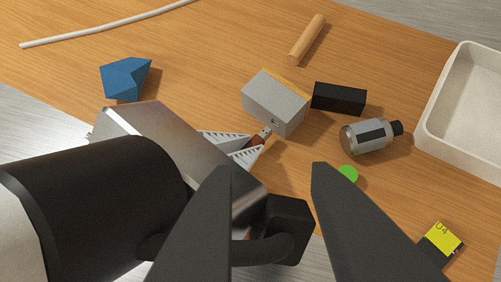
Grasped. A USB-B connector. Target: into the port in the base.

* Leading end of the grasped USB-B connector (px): (269, 129)
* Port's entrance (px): (275, 122)
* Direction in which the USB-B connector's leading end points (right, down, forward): [0.65, -0.68, 0.32]
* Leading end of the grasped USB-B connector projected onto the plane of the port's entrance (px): (275, 122)
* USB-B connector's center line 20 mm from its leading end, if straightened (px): (254, 145)
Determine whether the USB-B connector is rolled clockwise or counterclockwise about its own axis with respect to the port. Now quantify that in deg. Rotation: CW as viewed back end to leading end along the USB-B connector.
Can't tell exactly from this view: probably between 30° clockwise and 21° counterclockwise. I'd look again from closer, or from another side.
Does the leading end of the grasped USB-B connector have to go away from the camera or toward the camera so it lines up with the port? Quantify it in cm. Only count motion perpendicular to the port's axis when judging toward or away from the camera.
Hard to tell from this view: somewhere between 0.5 cm toward and 0.5 cm away. I'd look again from closer, or from another side.
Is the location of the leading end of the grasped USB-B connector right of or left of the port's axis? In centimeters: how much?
0.0 cm
